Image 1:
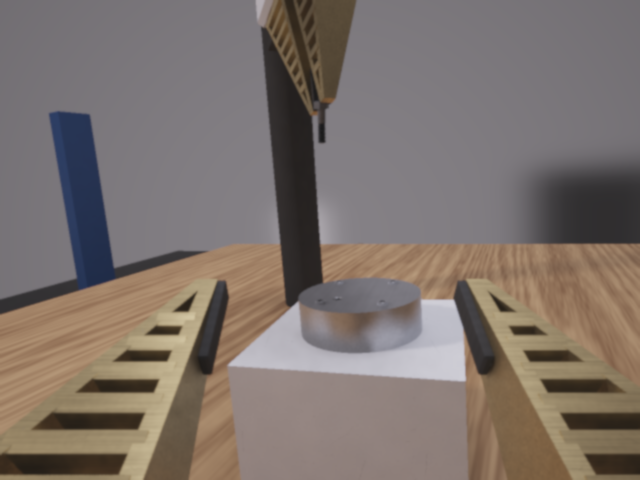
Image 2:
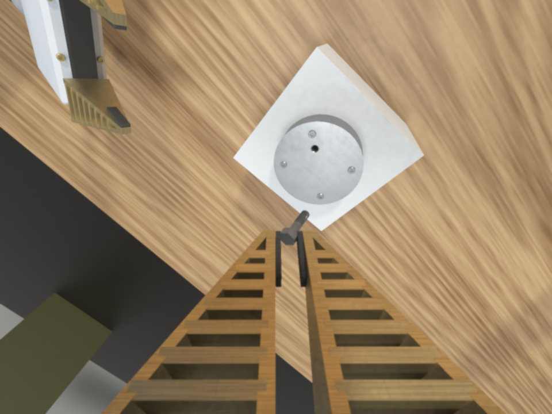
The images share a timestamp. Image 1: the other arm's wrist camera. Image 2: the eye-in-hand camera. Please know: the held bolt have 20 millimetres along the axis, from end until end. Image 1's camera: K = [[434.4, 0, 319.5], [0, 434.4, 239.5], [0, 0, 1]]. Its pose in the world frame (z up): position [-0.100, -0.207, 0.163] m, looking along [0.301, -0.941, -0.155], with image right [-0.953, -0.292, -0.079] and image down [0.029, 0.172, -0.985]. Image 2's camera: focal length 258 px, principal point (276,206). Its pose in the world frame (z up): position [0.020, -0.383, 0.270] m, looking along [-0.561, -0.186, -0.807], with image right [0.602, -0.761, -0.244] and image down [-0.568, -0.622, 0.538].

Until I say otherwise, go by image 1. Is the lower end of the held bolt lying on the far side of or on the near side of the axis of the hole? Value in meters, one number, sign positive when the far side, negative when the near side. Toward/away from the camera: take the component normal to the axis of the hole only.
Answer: 0.0051

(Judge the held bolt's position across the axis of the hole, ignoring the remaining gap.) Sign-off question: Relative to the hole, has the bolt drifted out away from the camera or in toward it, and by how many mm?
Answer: Out away from the camera, 5.1 mm

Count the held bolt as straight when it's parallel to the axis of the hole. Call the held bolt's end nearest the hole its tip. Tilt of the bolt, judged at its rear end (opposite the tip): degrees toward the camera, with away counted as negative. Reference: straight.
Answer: 12.5°

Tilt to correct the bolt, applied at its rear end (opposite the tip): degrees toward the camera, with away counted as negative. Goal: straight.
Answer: -12.5°
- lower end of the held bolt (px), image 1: (321,142)
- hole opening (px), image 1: (337,298)
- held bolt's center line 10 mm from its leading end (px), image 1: (321,121)
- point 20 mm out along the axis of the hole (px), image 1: (334,260)
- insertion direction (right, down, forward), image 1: [0.08, 0.98, 0.16]
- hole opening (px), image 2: (314,148)
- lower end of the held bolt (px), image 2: (305,213)
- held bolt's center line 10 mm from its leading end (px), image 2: (296,225)
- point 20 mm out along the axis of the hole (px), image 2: (310,160)
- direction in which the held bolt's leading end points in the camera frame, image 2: [0.46, -0.48, 0.75]
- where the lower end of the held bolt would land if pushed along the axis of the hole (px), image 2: (322,149)
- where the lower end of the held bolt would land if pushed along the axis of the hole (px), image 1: (333,295)
